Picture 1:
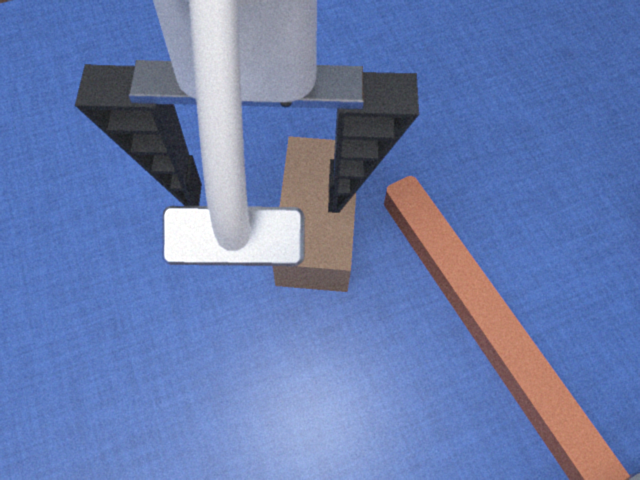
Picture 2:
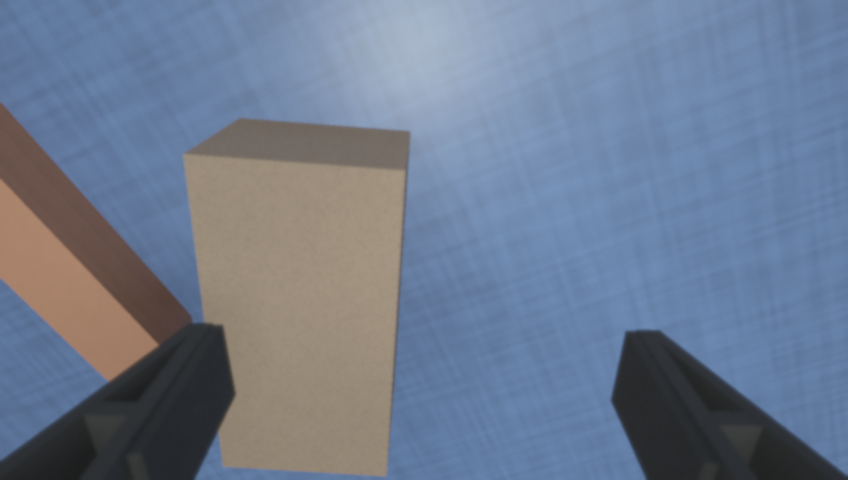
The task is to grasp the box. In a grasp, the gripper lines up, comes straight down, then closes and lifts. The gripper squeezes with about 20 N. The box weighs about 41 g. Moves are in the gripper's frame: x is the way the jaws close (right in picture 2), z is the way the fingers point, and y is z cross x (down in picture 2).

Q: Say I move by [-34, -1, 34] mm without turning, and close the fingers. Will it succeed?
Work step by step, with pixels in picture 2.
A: Open fingertips: [144, 270] and [440, 274]
Their height above the table: 30 mm
Way in: clear.
The fingers overlap it by 7 mm from their tips.
Width at the pads: 47 mm
Once gripped, the pads press on it head-on.
Weight: about 41 g
Center of mass: [315, 301], 16 mm horizontally from the middle of where it's gripped
The pads can hold that.
Answer: Yes

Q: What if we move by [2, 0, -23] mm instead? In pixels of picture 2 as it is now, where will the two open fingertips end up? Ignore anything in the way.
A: [195, 453] and [680, 461]

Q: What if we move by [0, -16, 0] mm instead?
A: [218, 290] and [631, 296]

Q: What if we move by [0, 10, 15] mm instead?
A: [260, 352] and [587, 358]
